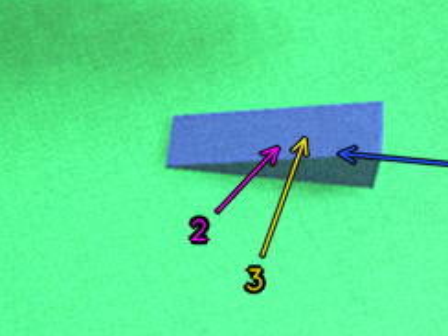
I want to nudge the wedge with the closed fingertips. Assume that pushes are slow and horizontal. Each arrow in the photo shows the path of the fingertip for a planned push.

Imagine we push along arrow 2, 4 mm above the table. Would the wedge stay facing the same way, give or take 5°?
No.
